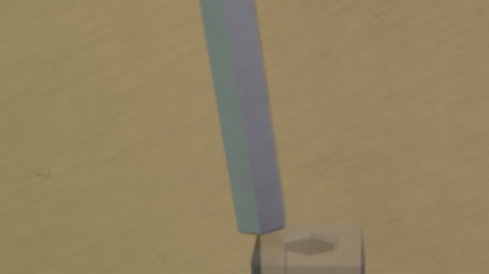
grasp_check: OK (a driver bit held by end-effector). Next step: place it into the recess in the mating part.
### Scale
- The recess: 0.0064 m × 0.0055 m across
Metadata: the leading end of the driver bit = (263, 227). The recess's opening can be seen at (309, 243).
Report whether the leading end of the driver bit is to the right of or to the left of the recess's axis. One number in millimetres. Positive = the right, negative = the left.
-5
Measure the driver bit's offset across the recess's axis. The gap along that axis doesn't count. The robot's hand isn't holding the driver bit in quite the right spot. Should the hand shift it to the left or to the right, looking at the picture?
It should shift it to the right.
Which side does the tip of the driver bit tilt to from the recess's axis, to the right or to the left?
right
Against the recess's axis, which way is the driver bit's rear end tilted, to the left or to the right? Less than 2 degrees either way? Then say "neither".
left
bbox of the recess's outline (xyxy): [284, 233, 333, 252]
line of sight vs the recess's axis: 69 degrees
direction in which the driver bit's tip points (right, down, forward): [0.11, 0.91, 0.40]
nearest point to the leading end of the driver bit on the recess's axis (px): (309, 225)
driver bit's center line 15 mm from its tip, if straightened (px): (258, 93)
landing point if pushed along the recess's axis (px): (263, 244)
